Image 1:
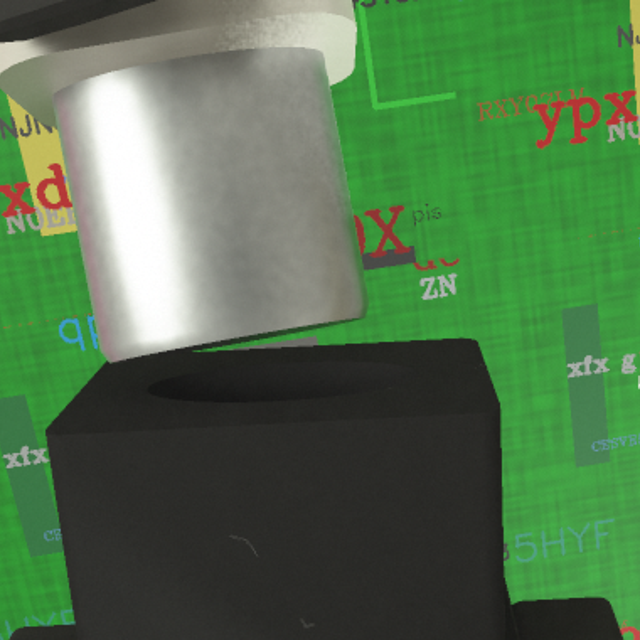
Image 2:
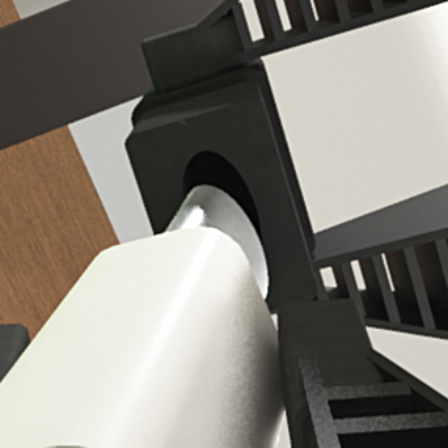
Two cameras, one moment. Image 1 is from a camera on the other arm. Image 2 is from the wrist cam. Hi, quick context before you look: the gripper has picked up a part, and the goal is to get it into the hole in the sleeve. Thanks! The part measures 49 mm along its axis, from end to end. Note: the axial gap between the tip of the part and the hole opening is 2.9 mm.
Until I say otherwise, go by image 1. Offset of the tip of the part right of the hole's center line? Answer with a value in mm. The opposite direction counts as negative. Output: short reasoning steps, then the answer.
Tip at (238, 340), hole at (283, 380)
Gap along the axis ≈ 2.9 mm
Pushed straight in, it lands at (242, 382)
Its miss has a component of 41.1 px left
Scale that way ≈ 15.19 px/mm
Offset = 41.1 / 15.19 = 2.7 mm
Answer: -2.7
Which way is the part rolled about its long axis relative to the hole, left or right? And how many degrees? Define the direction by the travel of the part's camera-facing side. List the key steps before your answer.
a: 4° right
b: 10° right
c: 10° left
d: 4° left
Across its tip, its midline runs from (112, 363) to (362, 318)
Matched to the hole, that would run from (115, 363) to (362, 317)
So it's rolled about 4° right
Answer: a
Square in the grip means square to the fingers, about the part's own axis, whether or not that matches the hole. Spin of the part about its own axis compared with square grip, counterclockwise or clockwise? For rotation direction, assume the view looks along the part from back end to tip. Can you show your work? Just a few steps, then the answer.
Across its tip, its midline runs from (112, 363) to (362, 318)
Square in the fingers, that would run from (126, 362) to (357, 317)
So it's rolled about 18° counterclockwise
Answer: counterclockwise
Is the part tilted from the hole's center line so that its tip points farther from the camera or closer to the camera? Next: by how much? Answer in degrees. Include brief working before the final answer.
If it were straight, the part would be seen about 76° from end-on
It's seen about 93° from end-on
Its back end leans 93 - 76 = 17° farther from the camera, so its tip points closer to the camera
Answer: 17° closer
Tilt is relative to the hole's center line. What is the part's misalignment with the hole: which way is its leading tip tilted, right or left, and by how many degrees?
Right, 5 degrees
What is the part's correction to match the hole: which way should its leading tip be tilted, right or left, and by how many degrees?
Left, 5 degrees
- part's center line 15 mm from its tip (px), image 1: (195, 113)
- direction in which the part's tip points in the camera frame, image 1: [0.18, 0.98, 0.03]
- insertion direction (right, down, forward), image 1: [0.05, 0.95, 0.30]
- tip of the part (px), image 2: (227, 245)
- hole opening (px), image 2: (222, 218)
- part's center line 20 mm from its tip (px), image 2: (183, 341)
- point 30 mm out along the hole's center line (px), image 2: (215, 311)
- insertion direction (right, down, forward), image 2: [0.05, -0.19, 0.98]
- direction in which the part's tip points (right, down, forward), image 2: [0.27, -0.37, 0.89]
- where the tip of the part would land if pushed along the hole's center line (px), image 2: (228, 238)
